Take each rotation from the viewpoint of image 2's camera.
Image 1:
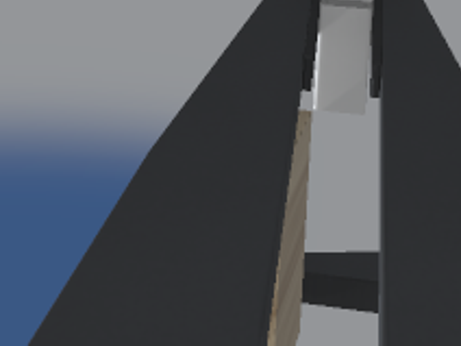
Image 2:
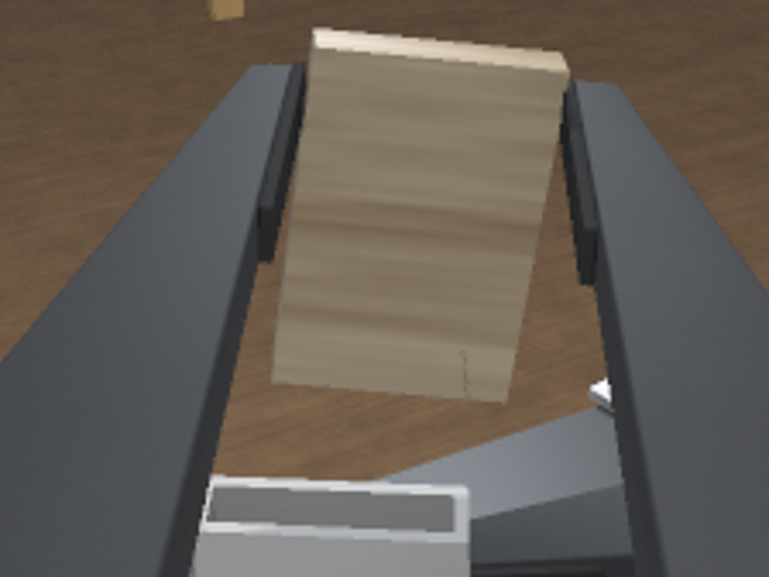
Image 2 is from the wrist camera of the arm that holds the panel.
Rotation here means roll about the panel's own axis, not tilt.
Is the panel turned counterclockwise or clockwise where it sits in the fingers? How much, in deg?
6.2 degrees counterclockwise
